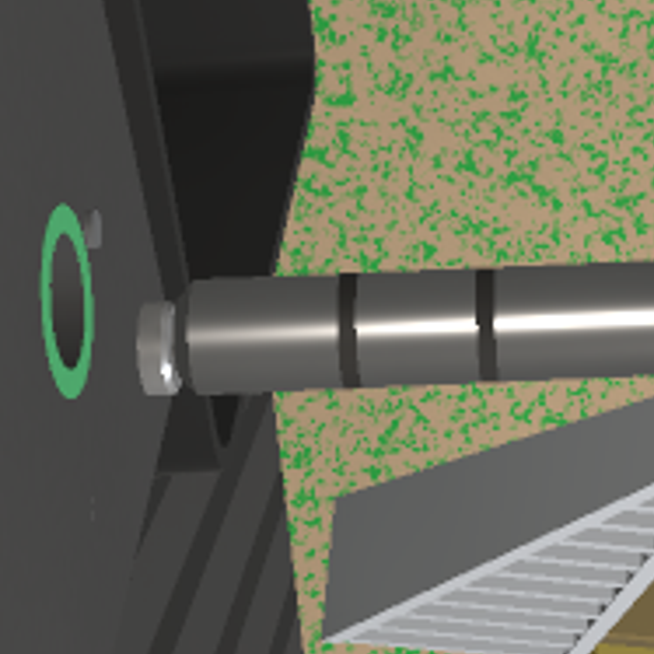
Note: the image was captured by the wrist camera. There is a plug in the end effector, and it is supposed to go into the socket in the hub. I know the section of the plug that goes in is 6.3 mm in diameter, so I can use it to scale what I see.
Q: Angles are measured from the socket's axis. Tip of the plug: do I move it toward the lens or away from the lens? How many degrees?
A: Away from the lens, 2°

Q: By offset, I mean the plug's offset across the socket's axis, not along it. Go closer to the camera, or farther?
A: Closer.

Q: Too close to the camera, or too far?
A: Too far.

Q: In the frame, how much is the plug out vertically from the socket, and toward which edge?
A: 2.3 mm, toward the bottom edge

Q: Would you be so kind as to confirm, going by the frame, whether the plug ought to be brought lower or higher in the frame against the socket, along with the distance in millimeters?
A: Higher, 2.3 mm
